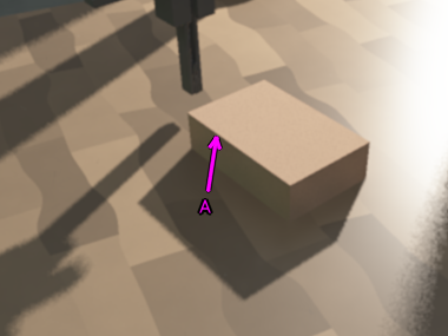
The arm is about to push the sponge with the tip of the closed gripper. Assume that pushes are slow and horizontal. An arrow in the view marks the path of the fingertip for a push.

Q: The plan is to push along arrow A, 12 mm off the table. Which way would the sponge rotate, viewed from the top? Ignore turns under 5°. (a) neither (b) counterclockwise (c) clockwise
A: c

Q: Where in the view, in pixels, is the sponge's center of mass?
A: (275, 144)

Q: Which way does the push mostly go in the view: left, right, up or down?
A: up

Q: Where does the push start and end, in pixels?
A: From (208, 190) to (216, 138)
